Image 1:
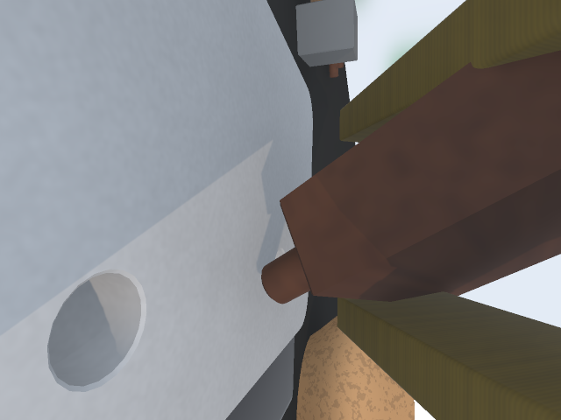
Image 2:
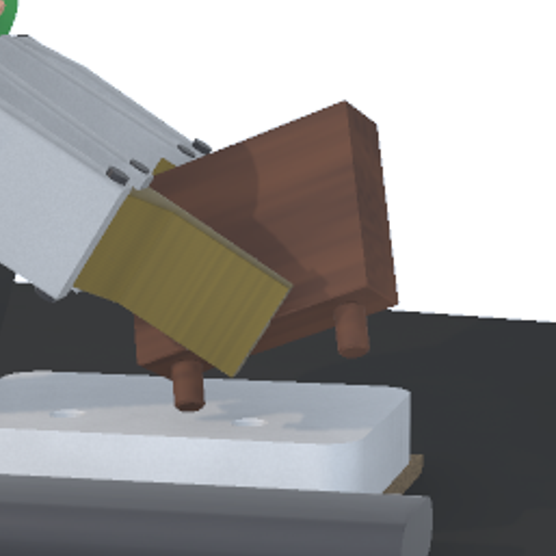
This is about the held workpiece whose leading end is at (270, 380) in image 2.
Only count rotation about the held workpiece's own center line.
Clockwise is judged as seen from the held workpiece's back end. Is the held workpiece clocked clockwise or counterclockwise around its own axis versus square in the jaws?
clockwise

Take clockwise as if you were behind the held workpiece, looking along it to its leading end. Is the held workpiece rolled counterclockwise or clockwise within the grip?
clockwise

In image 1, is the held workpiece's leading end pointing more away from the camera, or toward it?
away
